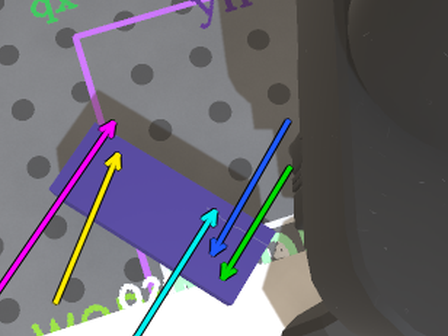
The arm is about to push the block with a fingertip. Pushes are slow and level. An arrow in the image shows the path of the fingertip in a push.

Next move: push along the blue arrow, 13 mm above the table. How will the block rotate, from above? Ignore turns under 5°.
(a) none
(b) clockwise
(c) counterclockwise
b
